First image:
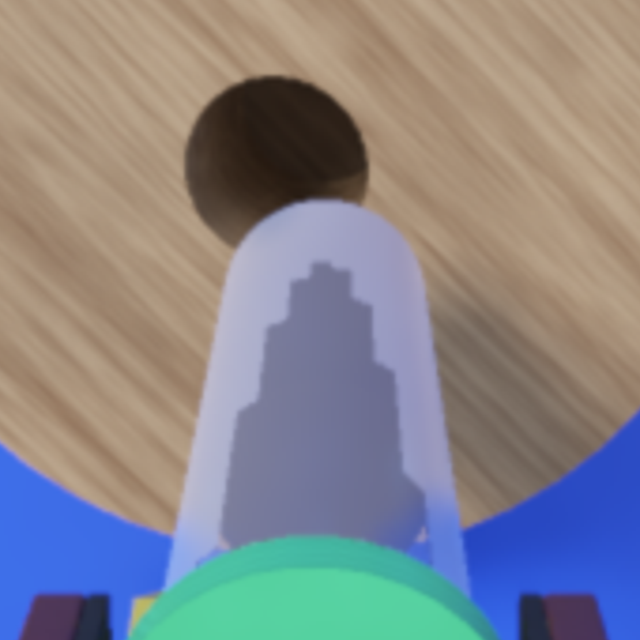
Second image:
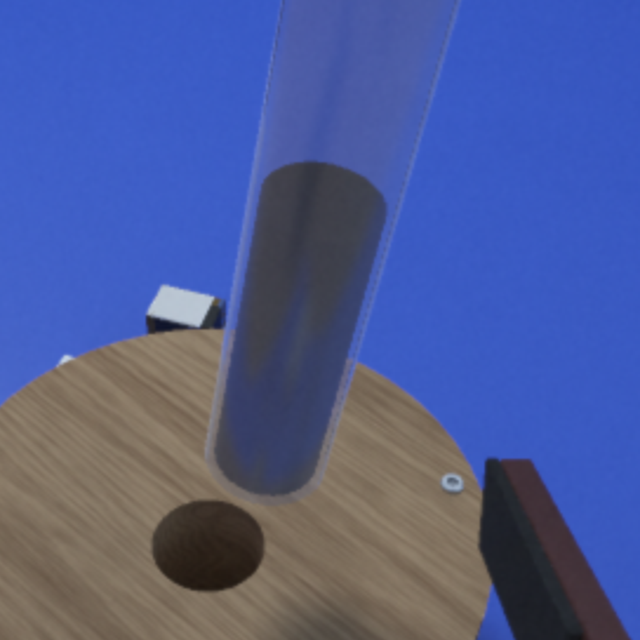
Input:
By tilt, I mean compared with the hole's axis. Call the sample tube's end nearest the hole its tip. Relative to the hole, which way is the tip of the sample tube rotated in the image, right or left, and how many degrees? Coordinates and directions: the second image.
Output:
Left, 7 degrees
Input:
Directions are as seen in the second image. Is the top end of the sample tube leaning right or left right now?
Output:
Right
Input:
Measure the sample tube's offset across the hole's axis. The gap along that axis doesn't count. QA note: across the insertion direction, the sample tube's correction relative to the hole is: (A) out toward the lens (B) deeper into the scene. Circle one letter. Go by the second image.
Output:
B
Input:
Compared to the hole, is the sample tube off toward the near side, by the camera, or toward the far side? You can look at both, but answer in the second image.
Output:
Toward the near side, 8.1 mm.
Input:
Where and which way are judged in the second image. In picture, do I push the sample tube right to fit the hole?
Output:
No
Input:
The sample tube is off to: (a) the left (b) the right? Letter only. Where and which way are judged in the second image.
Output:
b
